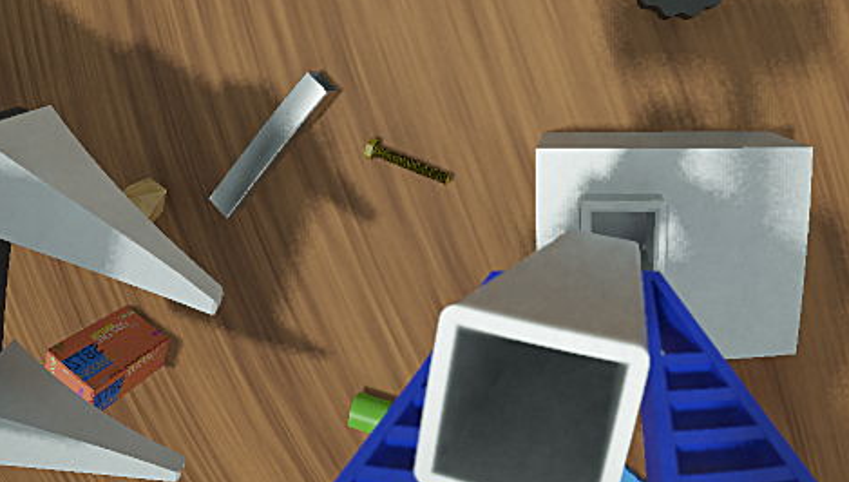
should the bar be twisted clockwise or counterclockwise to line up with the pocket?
counterclockwise
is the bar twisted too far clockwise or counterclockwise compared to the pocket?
clockwise
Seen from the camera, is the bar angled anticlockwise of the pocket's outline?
No
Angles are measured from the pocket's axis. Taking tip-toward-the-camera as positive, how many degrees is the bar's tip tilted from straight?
-12 degrees
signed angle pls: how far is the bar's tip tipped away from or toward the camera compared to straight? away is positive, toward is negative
+12°
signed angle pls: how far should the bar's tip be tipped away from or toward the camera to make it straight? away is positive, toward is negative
-12°
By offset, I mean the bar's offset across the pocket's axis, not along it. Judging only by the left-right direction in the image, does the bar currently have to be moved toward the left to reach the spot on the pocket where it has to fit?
No
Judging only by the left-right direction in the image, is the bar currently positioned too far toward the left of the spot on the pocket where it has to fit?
Yes
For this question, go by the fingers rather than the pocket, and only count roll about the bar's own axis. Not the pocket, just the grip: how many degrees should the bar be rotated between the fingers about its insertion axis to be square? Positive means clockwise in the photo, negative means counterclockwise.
-11°
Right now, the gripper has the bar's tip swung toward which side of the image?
Right
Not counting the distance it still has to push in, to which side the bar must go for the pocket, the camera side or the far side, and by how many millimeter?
To the far side, 2.6 mm.
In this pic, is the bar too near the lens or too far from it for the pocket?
Too near
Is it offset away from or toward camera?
Toward
